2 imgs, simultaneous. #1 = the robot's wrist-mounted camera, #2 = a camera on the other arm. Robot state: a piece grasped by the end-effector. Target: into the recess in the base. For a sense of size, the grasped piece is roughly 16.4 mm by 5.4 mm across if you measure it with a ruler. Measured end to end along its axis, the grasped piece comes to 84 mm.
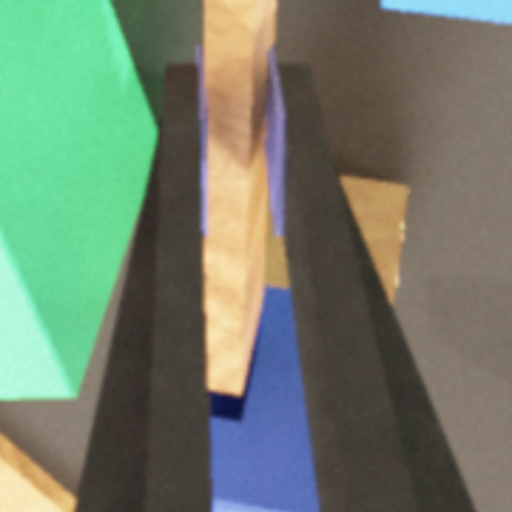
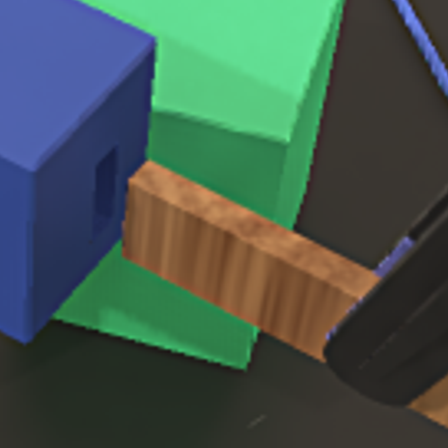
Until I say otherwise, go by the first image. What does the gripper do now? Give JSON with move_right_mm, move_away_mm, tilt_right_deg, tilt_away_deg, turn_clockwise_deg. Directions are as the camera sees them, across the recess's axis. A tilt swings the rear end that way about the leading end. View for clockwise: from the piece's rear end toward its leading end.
{"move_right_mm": 0.0, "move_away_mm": 0.0, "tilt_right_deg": 0, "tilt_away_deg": 0, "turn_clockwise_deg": 0}
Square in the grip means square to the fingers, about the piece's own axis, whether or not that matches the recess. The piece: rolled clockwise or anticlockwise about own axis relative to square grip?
clockwise
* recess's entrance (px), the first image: [231, 368]
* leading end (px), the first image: [232, 344]
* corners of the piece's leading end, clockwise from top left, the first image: [224, 295], [262, 301], [241, 395], [201, 388]
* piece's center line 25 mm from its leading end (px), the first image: [236, 214]
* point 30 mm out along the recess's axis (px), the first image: [235, 215]
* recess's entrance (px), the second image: [104, 193]
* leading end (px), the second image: [133, 208]
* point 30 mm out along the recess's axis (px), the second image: [276, 281]
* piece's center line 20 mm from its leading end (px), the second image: [248, 267]
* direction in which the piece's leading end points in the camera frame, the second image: [-0.83, -0.47, 0.30]
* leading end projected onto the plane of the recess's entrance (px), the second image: [104, 193]
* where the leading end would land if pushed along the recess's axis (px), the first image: [231, 368]
